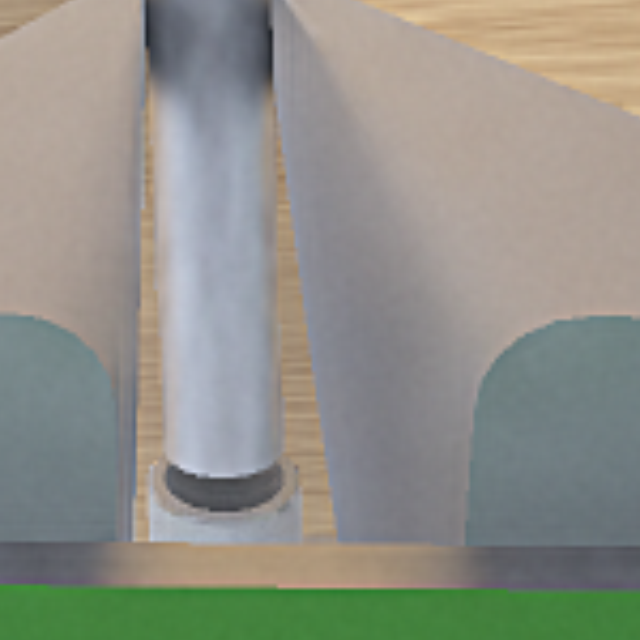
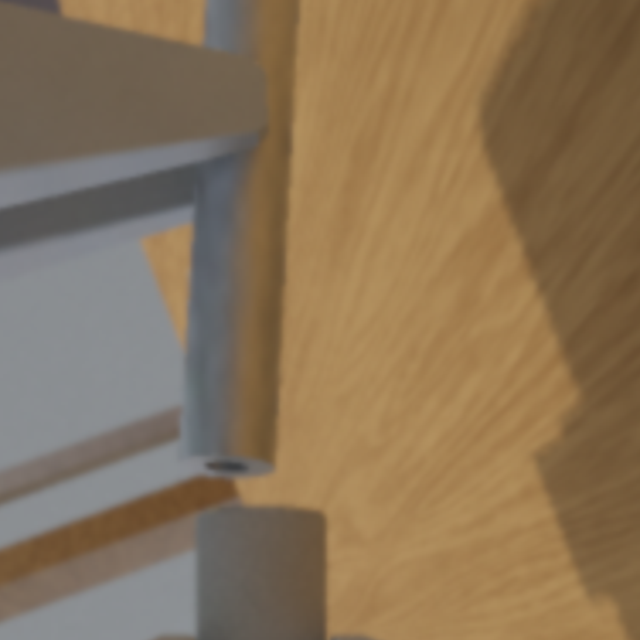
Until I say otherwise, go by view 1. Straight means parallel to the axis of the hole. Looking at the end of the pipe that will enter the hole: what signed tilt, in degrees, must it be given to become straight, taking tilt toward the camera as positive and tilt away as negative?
-3°
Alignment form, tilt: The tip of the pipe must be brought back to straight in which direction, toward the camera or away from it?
The tip must be brought back 3° away from the camera.
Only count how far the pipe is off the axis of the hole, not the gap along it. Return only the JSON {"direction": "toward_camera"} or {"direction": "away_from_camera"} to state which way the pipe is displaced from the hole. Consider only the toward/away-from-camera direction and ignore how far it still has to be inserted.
{"direction": "toward_camera"}
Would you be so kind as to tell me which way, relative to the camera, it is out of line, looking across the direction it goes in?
Toward the camera
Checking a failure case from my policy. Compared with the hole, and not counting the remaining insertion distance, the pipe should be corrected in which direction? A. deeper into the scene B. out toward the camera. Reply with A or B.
A
